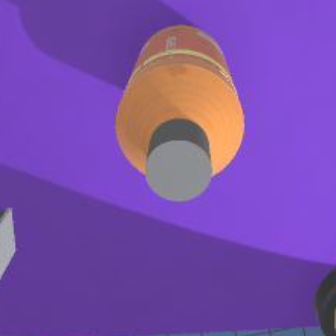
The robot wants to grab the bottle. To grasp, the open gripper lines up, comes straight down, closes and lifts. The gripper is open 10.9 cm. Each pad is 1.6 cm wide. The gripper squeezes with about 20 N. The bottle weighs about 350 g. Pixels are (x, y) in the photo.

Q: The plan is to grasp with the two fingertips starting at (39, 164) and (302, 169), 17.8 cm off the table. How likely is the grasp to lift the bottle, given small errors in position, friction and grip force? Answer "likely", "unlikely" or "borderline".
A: borderline
